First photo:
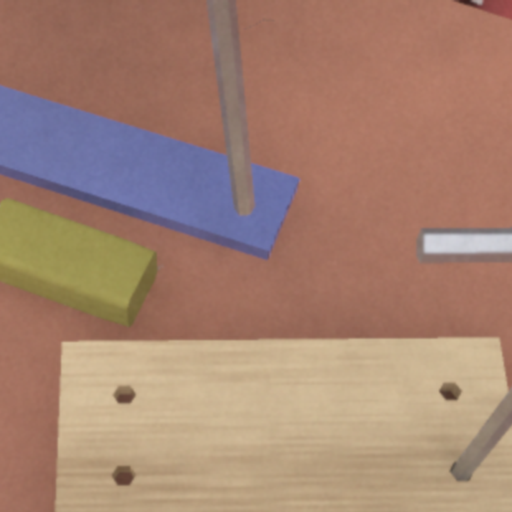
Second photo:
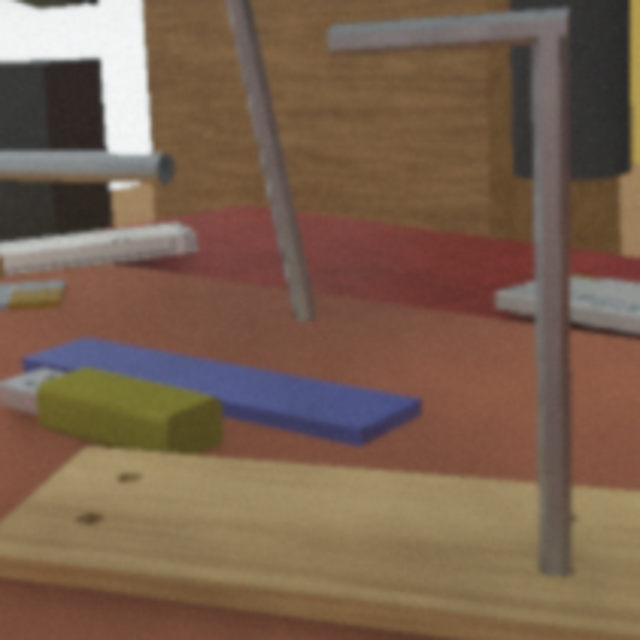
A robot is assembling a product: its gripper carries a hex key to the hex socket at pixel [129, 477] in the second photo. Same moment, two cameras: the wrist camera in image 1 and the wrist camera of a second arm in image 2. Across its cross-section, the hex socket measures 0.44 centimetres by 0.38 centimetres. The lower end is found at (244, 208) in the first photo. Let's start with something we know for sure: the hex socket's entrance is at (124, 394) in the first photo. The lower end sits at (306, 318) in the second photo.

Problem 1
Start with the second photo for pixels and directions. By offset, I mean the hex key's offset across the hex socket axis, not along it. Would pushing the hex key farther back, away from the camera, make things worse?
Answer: Yes
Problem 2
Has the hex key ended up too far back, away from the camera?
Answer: Yes
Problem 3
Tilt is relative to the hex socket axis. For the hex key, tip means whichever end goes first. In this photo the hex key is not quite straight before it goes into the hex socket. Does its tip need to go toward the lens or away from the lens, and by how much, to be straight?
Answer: Toward the lens, 3°
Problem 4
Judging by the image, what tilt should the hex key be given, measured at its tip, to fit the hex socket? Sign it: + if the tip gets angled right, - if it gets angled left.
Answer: -9°
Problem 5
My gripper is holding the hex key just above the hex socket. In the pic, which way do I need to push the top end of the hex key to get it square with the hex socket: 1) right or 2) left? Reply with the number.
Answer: 1
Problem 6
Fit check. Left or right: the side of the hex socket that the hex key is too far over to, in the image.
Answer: Right
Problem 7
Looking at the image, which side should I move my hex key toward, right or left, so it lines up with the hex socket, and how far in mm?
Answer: Left, 28.8 mm
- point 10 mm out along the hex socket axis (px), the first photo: (121, 367)
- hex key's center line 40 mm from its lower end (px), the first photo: (224, 30)
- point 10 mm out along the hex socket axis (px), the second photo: (125, 414)
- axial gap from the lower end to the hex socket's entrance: 18.9 mm
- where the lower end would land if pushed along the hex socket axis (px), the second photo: (311, 430)
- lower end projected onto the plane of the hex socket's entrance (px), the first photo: (237, 272)
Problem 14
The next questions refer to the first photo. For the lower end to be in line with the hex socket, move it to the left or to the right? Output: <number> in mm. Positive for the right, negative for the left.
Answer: -21.3
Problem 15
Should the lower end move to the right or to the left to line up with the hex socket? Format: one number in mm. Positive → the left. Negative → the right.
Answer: 21.3
